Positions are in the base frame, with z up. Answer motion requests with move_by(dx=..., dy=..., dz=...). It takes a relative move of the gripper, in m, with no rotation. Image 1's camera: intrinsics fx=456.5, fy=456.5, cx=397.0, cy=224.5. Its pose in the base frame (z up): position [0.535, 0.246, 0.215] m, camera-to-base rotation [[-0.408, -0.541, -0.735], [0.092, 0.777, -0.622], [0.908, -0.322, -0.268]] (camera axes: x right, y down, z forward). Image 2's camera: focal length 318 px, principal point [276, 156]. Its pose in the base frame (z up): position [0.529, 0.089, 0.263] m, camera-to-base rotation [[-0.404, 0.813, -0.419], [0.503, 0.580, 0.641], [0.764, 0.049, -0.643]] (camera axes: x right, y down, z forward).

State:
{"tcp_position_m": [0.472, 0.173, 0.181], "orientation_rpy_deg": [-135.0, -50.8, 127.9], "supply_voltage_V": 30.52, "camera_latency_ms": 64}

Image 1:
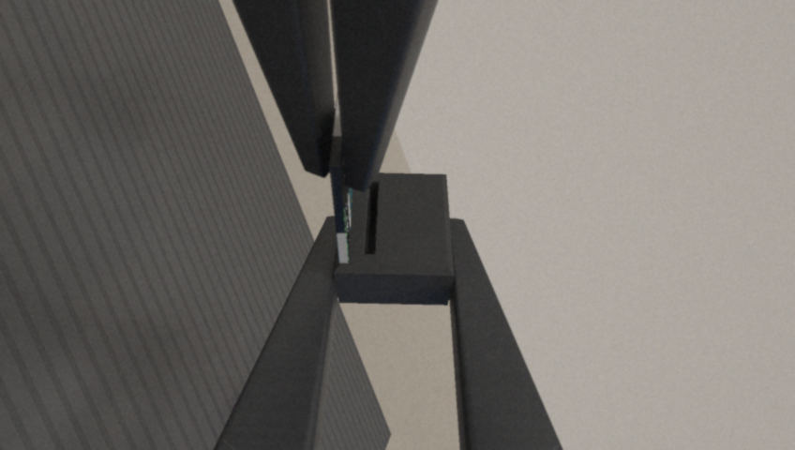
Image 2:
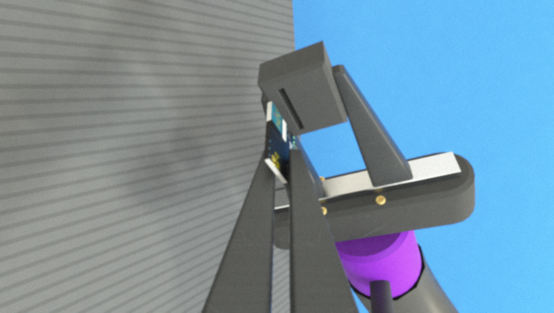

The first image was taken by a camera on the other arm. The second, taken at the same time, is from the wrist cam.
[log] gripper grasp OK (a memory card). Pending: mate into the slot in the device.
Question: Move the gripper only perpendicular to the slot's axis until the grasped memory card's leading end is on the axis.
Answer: move_by(dx=-0.003, dy=-0.003, dz=0.006)
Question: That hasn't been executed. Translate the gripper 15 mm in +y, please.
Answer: move_by(dx=0.000, dy=0.015, dz=0.000)
